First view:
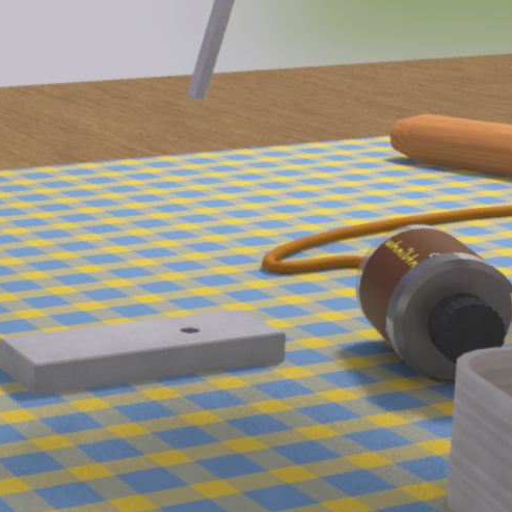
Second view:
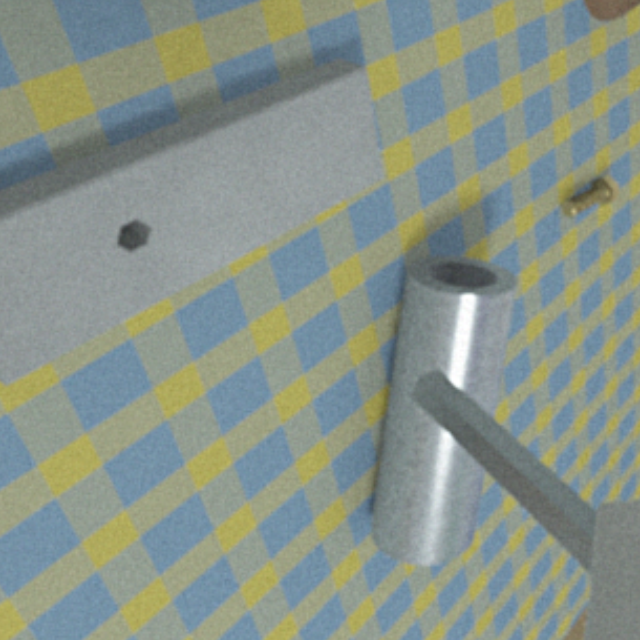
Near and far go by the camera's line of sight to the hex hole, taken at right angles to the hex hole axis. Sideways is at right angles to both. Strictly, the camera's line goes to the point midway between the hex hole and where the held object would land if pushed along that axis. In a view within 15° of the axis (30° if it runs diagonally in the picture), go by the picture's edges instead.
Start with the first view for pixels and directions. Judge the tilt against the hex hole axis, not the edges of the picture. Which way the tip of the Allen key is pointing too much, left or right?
It points too much to the left.
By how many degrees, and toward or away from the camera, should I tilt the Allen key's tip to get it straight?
5 degrees, away from the camera.
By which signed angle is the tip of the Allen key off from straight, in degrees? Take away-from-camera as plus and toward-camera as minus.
-5°
